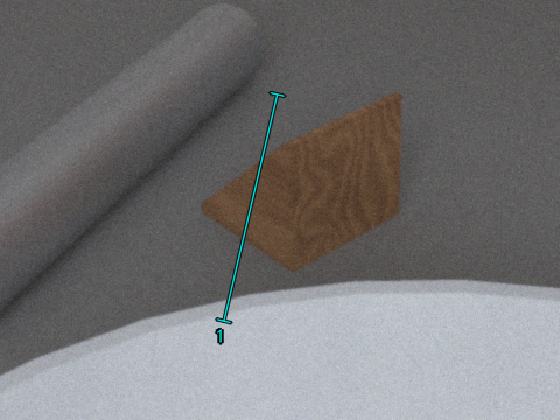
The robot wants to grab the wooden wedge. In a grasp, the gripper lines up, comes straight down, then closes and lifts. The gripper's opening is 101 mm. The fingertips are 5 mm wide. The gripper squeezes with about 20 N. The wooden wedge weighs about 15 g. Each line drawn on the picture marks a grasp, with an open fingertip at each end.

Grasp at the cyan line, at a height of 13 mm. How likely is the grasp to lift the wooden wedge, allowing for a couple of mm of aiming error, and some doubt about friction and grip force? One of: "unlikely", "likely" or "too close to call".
unlikely
